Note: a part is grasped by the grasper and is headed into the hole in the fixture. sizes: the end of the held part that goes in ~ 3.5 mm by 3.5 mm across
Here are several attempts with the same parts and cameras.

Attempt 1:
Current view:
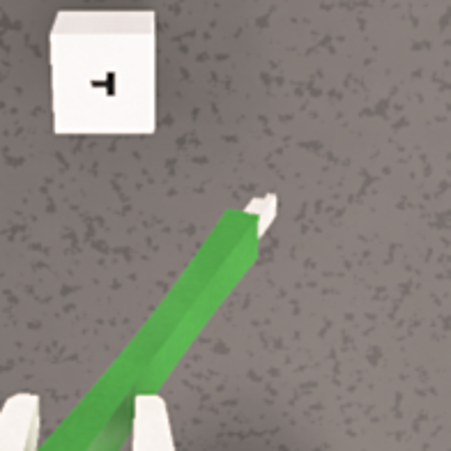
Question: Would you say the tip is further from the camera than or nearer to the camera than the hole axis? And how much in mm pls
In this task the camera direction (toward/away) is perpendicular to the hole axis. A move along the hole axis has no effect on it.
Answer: 19 mm further

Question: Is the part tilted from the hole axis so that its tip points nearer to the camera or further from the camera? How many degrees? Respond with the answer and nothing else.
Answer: 2° nearer

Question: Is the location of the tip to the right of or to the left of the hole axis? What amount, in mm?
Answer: 23 mm right

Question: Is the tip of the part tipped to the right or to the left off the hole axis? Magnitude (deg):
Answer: 22° right

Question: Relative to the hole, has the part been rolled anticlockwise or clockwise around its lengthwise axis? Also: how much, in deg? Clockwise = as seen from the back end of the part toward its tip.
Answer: 0°
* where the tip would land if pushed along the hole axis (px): (263, 198)

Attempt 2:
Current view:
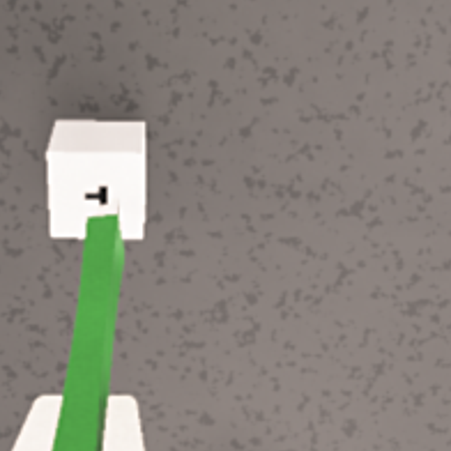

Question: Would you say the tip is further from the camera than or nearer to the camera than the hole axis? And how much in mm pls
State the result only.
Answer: 1 mm further

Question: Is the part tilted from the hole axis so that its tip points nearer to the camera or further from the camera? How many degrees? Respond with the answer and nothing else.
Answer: 2° further

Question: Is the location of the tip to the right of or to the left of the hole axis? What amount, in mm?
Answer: 2 mm right

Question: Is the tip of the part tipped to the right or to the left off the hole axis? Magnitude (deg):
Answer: 0°

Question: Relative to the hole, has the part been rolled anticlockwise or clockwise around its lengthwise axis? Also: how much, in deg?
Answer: 6° anticlockwise
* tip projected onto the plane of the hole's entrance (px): (109, 203)

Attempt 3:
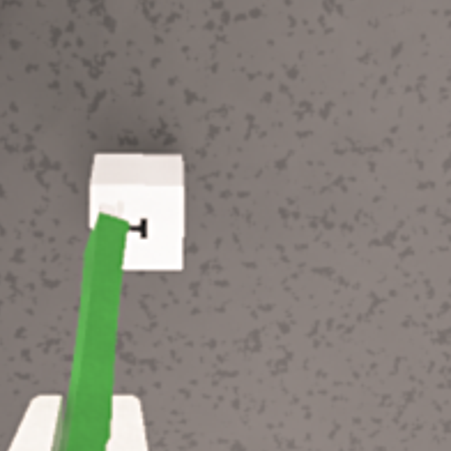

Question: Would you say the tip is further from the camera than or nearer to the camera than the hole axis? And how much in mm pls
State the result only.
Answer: 4 mm nearer

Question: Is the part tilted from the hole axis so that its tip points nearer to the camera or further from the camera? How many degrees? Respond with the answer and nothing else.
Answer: 0°

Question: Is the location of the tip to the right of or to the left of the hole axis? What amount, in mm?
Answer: 4 mm left

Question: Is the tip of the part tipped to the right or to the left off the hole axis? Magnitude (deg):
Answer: 0°

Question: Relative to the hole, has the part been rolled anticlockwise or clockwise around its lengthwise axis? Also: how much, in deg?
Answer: 18° clockwise
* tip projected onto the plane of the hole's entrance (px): (111, 202)
